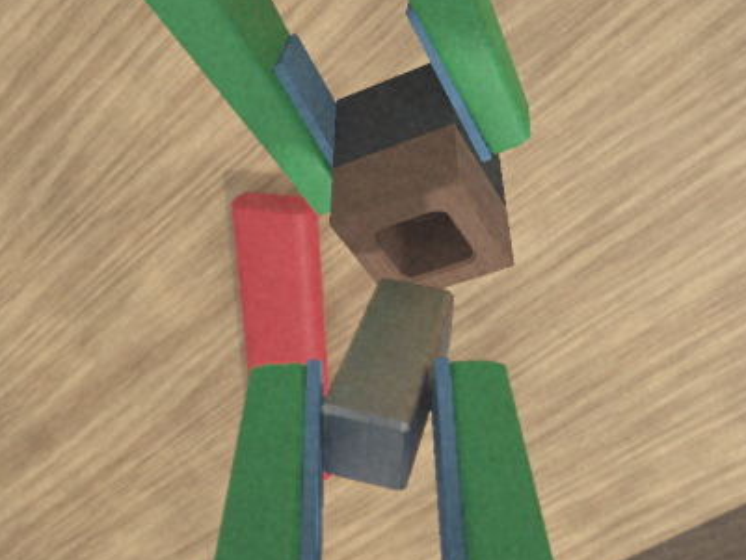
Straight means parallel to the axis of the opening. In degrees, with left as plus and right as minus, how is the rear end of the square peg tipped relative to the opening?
+14°
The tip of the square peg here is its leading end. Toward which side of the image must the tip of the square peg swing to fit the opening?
Left
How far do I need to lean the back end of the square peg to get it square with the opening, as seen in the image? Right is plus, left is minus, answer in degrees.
14°
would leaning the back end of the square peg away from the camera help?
yes
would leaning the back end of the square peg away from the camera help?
yes
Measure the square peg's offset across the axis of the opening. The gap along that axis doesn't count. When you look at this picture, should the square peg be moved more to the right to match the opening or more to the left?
right
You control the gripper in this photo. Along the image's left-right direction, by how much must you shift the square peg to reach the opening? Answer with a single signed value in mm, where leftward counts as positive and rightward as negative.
-2 mm
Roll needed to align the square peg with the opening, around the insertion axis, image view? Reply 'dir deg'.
ccw 27
